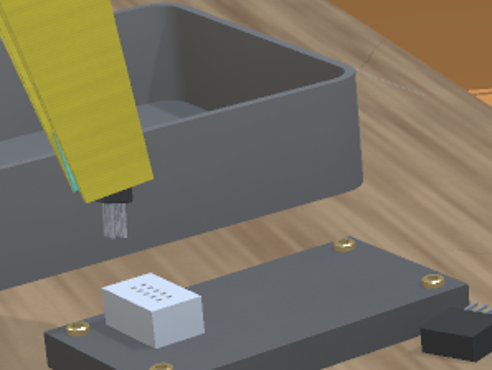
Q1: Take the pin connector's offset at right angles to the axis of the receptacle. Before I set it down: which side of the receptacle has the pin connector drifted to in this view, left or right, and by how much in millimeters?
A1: Left, 6 millimeters

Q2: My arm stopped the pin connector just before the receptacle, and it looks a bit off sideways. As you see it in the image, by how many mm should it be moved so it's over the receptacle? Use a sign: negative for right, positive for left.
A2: -6 mm

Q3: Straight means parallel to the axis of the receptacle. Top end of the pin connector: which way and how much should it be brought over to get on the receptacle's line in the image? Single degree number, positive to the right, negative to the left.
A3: -3°

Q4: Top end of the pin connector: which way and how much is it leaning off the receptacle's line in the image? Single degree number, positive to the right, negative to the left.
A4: 3°

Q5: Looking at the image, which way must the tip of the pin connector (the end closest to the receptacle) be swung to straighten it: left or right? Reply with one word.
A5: right

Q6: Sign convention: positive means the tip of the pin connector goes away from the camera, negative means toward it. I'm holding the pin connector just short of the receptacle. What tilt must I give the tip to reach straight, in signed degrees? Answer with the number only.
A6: 16

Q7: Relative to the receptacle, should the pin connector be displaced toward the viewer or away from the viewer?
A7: Toward the viewer
